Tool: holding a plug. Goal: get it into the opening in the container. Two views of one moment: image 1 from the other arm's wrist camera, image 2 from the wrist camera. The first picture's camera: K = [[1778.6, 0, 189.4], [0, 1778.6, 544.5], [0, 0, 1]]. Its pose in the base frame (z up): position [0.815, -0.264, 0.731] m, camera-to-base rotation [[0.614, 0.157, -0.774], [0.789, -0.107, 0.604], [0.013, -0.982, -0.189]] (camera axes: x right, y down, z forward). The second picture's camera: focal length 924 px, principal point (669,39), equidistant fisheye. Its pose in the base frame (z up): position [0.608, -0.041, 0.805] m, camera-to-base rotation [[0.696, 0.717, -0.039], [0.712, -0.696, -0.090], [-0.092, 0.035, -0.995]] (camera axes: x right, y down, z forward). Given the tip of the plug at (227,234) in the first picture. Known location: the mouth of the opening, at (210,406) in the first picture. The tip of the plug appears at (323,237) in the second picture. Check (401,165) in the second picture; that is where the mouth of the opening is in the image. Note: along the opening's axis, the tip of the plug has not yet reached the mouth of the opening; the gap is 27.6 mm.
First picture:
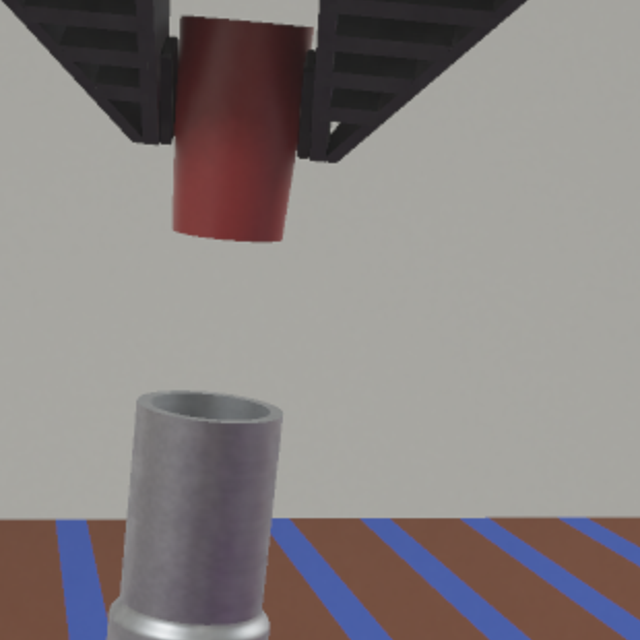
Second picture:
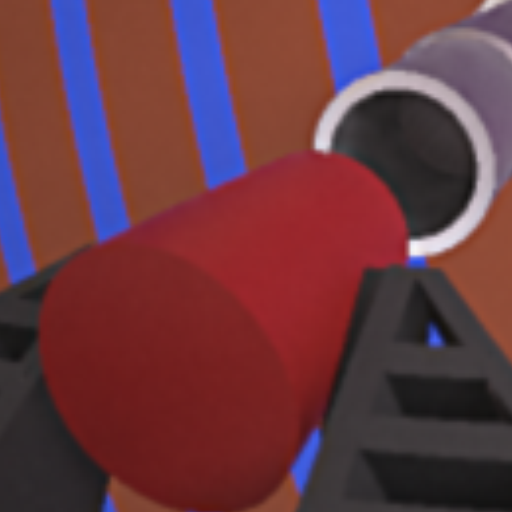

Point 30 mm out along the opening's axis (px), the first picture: (228,218)
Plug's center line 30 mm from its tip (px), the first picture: (246,35)
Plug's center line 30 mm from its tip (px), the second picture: (173,375)
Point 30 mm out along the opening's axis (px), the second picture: (314,244)
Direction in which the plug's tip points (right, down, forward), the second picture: [0.00, -0.12, 0.99]
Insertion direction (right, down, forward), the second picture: [0.00, -0.12, 0.99]
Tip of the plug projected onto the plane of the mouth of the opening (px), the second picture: (402,166)
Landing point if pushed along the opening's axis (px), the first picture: (210,406)
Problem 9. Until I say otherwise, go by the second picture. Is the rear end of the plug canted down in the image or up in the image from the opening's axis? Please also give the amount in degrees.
0°
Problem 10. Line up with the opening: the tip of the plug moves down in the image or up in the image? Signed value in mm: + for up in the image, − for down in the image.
0.1
